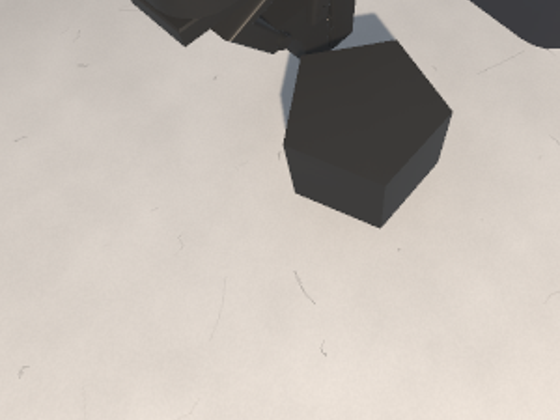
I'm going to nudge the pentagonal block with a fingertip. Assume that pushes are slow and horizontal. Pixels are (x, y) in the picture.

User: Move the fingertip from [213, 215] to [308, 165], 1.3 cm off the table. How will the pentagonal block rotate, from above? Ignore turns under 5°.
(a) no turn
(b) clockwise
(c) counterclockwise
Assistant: a
